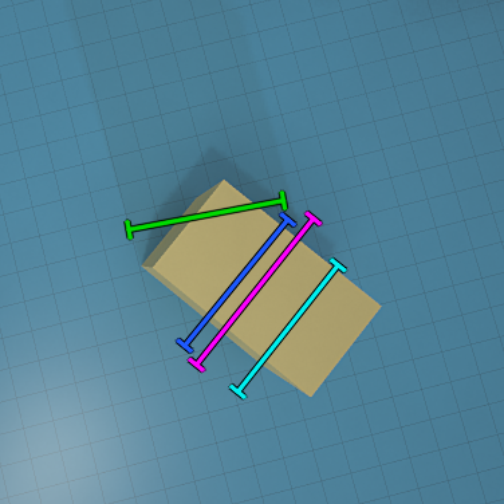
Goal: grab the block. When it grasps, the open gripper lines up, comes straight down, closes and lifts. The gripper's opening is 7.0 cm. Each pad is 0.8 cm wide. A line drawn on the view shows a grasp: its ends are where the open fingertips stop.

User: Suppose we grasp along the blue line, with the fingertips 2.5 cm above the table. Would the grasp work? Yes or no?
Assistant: Yes
